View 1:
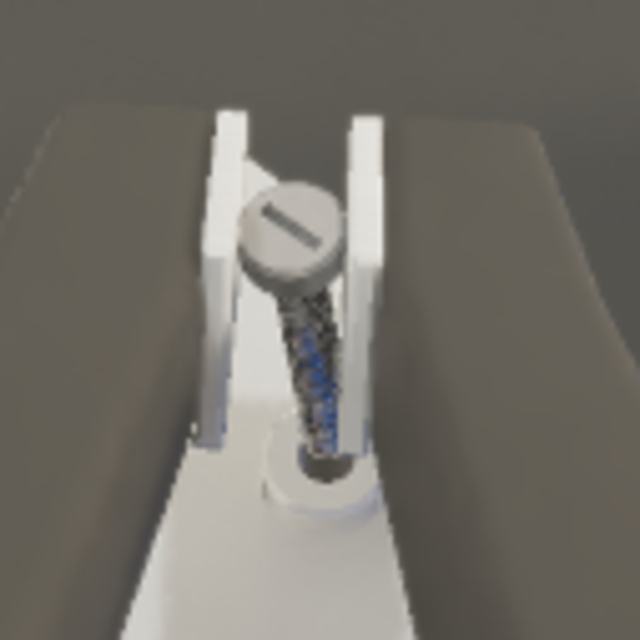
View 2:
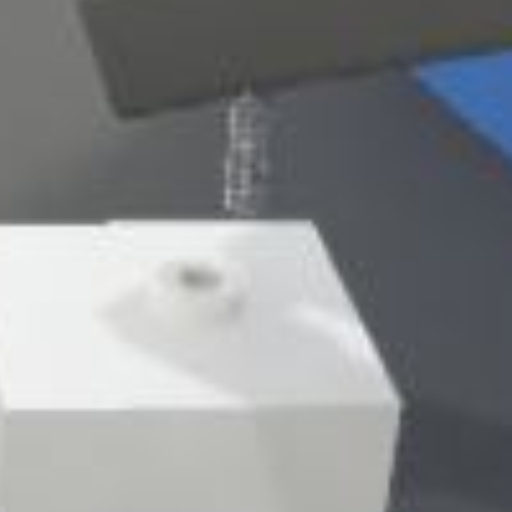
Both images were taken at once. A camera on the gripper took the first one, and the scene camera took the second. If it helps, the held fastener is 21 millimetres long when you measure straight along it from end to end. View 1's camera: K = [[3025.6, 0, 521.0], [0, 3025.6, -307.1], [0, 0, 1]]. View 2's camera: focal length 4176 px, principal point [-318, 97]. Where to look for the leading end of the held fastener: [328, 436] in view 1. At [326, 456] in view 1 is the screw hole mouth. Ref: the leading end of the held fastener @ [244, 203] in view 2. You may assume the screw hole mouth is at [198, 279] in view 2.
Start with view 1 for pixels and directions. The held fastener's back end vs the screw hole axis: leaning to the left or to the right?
Left
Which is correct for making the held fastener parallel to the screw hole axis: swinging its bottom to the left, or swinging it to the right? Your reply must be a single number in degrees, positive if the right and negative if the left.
-6
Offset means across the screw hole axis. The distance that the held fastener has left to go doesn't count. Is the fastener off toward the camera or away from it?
toward
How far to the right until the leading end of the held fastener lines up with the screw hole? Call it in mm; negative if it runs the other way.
-0.1
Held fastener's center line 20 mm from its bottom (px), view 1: [293, 241]
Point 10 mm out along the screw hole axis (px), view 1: [328, 368]
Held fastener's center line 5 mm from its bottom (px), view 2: [247, 150]
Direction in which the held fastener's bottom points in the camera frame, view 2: [0.02, 0.85, 0.53]
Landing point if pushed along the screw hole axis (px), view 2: [232, 294]
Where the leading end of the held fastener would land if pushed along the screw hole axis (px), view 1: [327, 508]
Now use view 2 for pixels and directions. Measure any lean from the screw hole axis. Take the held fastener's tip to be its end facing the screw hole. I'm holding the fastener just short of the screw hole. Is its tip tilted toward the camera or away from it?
Away from the camera.
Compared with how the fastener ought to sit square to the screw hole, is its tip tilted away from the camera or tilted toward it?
Away from the camera
